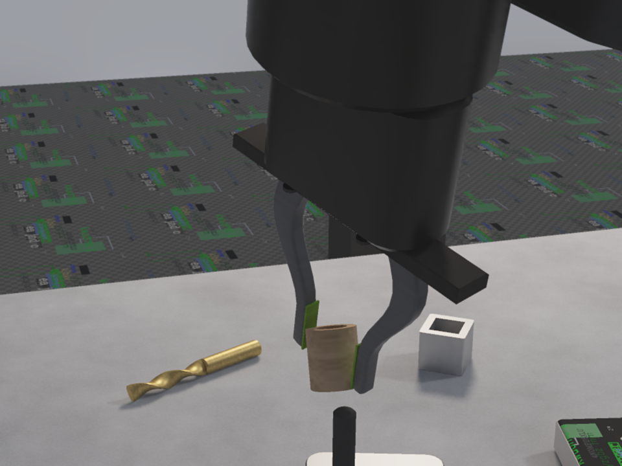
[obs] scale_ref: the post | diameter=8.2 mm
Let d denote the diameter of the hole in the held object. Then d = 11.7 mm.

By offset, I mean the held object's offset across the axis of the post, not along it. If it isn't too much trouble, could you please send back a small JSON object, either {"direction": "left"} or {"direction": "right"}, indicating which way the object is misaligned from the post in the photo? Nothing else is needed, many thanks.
{"direction": "left"}

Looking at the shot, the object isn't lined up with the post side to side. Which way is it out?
Left

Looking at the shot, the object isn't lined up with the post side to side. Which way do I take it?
Right

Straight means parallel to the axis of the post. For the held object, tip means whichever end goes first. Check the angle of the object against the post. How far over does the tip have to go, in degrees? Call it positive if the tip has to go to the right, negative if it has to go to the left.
-6°

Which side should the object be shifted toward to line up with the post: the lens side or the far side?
the lens side

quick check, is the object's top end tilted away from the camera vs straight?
yes

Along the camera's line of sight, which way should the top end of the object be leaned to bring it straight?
Toward the camera
